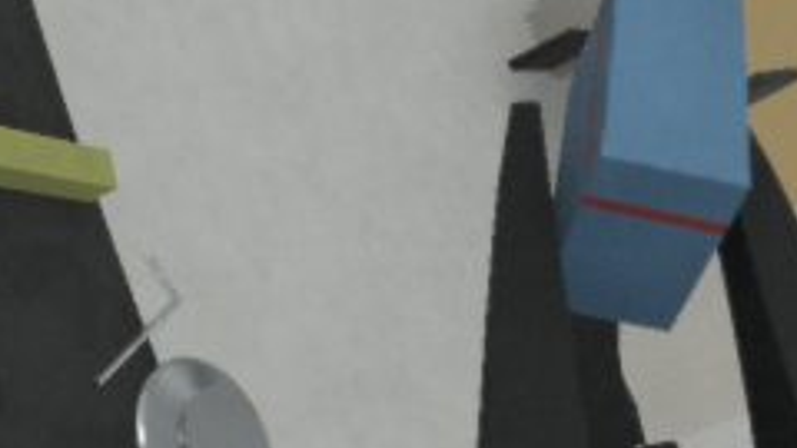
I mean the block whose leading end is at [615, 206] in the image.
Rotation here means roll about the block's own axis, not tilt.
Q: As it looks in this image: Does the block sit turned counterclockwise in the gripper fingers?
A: No

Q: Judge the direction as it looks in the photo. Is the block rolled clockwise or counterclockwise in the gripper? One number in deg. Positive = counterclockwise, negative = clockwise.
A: -12

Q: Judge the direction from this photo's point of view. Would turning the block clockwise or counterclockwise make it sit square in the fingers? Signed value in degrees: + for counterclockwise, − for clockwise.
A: +12
